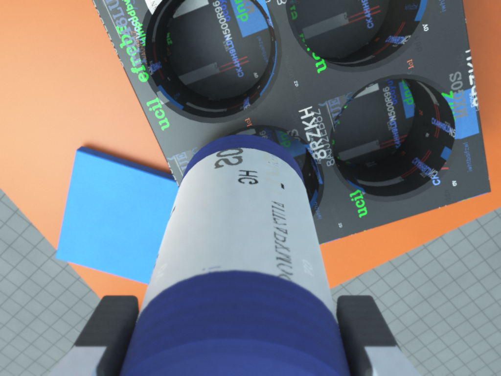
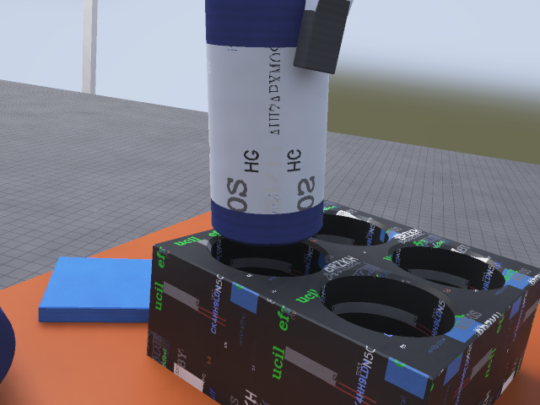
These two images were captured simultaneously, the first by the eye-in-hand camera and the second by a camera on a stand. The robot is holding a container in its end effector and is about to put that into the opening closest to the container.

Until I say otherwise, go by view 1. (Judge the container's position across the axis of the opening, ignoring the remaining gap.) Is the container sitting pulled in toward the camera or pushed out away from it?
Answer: Pulled in toward the camera, 2.9 mm.
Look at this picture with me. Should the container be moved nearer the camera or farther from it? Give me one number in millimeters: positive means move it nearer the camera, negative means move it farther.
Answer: -2.9 mm
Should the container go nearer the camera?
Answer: No
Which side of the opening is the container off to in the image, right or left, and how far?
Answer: Left, 8.4 mm
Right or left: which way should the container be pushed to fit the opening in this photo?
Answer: It should be pushed to the right.
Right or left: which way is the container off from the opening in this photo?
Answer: It's off to the left.
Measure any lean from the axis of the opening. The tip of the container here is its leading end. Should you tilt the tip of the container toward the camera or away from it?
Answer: away
